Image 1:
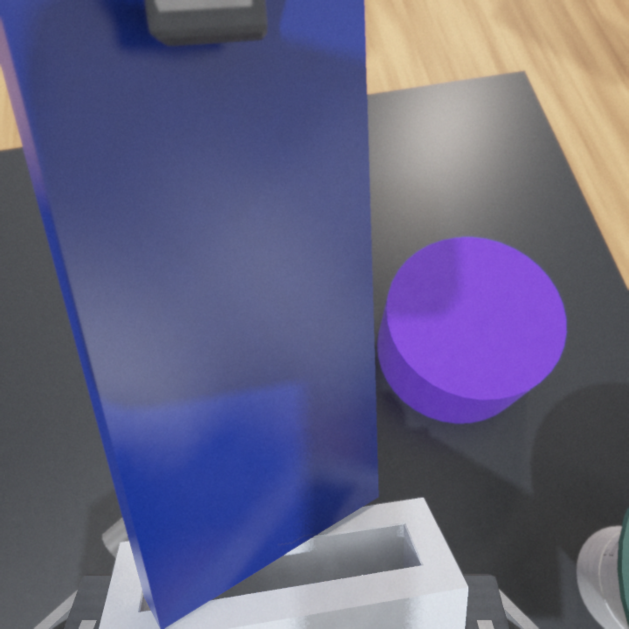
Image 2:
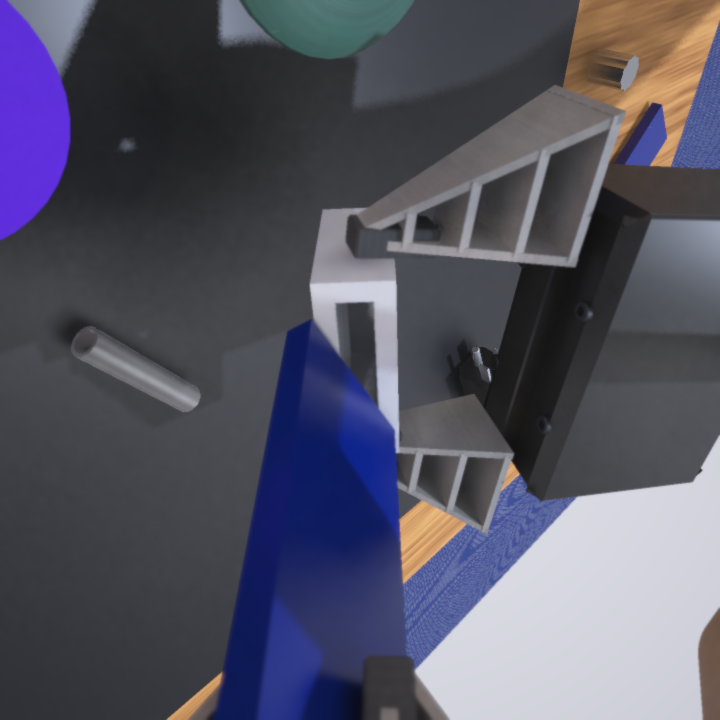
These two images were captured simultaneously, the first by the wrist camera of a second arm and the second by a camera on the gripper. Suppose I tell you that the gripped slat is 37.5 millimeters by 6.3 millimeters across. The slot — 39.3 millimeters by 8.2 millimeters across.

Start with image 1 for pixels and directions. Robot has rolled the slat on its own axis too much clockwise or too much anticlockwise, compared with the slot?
anticlockwise

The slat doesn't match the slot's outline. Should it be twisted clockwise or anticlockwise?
clockwise

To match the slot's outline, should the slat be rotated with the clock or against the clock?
with

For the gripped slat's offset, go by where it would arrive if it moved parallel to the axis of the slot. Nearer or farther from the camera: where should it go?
nearer

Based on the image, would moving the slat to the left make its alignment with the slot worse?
Yes
